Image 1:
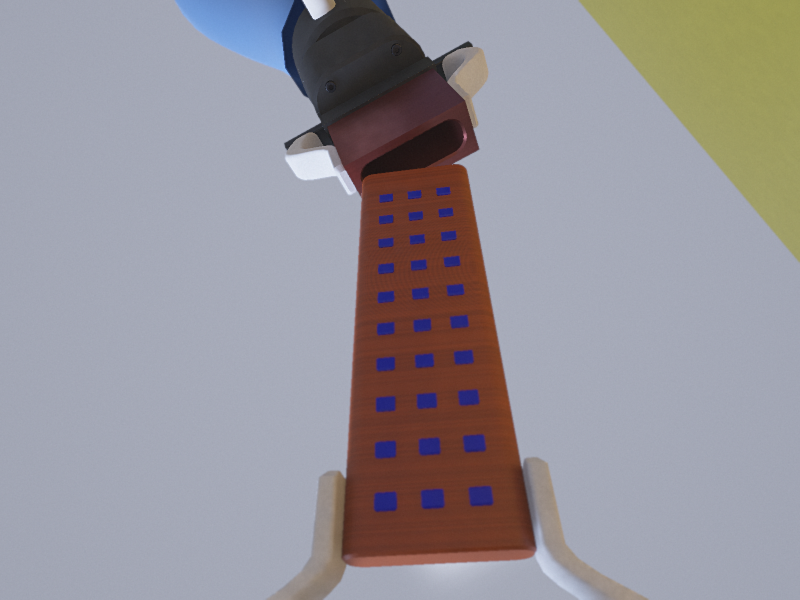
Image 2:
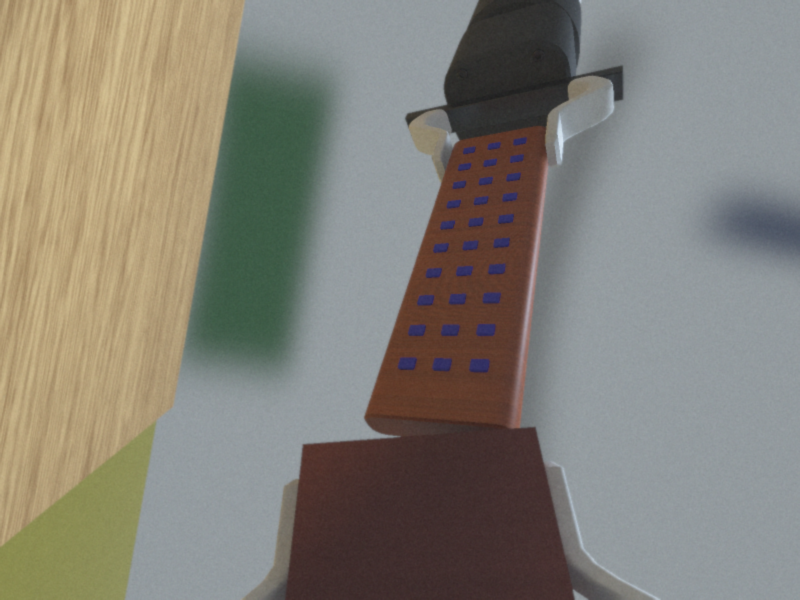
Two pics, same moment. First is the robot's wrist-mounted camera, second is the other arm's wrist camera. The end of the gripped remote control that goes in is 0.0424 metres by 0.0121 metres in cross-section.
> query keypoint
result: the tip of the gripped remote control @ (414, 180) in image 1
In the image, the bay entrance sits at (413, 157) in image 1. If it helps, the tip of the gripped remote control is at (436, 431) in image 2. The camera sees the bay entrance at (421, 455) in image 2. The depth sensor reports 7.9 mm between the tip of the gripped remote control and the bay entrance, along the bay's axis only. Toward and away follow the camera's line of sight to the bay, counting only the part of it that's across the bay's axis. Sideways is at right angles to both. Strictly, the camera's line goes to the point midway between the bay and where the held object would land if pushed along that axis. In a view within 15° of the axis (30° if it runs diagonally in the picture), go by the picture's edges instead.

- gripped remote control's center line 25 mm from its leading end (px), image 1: (417, 222)
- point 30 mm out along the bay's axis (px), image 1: (438, 195)
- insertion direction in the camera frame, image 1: [-0.28, -0.67, 0.69]
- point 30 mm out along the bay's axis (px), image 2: (415, 353)
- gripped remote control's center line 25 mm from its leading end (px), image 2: (453, 353)
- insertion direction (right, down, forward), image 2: [0.03, 0.76, -0.65]
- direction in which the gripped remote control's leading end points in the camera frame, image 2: [-0.25, 0.76, -0.60]
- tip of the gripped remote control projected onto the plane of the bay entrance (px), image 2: (438, 461)
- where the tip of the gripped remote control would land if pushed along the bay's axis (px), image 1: (409, 171)
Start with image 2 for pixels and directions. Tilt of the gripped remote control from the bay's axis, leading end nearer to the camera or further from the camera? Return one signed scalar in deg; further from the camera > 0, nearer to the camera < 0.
1
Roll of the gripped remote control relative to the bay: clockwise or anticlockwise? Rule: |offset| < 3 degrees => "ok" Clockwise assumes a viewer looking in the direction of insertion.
clockwise
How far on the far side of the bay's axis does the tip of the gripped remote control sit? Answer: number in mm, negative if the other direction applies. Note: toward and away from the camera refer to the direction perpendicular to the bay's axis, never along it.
4.5
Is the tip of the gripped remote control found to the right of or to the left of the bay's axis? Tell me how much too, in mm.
4.2 mm right
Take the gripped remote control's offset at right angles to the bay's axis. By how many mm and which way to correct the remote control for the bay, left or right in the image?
4.2 mm left
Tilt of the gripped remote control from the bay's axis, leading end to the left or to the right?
left
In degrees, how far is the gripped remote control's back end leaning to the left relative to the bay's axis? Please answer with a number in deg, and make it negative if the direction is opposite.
-16
